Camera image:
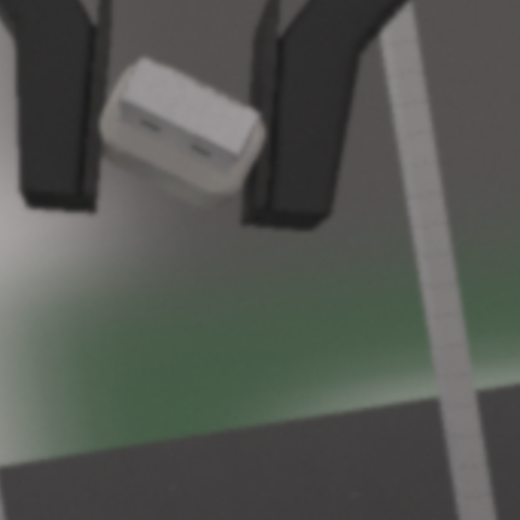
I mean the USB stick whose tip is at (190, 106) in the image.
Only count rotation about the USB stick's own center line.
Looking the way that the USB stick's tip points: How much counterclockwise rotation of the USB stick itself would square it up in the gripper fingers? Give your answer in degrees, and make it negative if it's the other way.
-22
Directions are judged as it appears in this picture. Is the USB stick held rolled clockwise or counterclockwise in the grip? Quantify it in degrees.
clockwise, 22 degrees
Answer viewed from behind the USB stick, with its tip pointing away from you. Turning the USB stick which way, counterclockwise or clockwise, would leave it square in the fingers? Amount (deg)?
clockwise, 22 degrees
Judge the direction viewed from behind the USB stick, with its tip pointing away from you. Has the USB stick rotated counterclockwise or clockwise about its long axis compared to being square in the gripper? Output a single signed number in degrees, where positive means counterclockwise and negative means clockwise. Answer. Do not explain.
22
